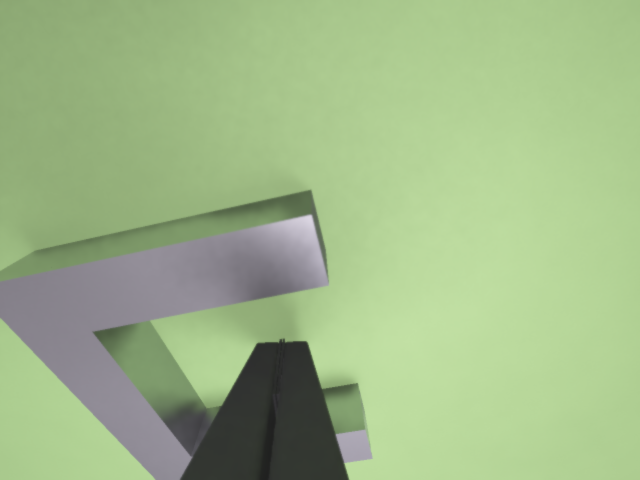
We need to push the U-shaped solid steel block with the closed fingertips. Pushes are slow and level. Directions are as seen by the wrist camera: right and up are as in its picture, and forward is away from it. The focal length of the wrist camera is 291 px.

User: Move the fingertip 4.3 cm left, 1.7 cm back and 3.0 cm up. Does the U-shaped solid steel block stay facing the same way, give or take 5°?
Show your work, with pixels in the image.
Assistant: The push goes from [284, 355] to [88, 253].
In the image, it goes mostly left.
The center of mass is at [199, 371].
The push's line passes above the center of mass.
Pushing left, above the center of mass, turns it counterclockwise.
Answer: No
